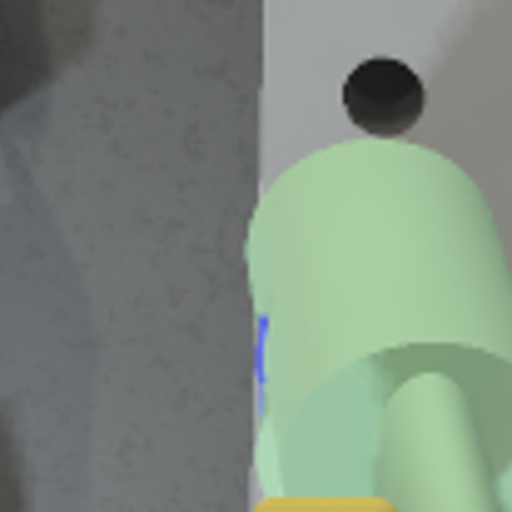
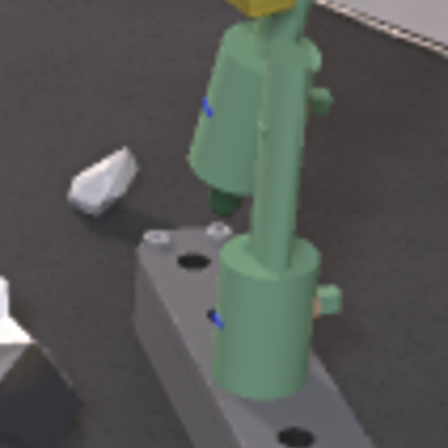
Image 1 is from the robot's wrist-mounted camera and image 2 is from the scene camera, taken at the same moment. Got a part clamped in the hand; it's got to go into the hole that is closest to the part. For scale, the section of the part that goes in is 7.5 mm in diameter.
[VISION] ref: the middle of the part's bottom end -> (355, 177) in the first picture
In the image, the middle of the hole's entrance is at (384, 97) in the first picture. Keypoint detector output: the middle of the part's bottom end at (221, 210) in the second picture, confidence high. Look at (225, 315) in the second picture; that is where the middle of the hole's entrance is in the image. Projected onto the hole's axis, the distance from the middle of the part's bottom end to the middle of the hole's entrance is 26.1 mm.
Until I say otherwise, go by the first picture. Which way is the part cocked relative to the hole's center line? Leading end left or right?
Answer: Left

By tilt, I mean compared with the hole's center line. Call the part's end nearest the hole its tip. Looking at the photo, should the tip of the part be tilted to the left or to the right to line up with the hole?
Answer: To the right.

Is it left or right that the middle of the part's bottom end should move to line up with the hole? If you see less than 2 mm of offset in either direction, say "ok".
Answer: Right

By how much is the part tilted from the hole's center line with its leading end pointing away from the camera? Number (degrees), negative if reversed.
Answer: -11.3

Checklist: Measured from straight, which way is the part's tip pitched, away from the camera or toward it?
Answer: The tip is pitched 11.3° toward the camera.
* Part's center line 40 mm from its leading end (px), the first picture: (422, 457)
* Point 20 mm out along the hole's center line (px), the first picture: (384, 162)
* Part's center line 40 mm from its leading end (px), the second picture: (271, 50)
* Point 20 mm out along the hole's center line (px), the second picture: (231, 235)
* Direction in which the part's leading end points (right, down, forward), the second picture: [-0.16, 0.67, 0.72]
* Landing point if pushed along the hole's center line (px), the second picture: (213, 315)
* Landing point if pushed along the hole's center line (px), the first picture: (357, 91)

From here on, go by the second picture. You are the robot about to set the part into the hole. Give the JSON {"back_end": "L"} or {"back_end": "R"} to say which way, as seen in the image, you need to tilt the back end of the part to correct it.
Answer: {"back_end": "L"}

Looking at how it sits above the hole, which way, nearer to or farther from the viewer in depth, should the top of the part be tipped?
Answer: Away from the viewer

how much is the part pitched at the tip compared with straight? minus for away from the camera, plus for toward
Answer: -7.9°
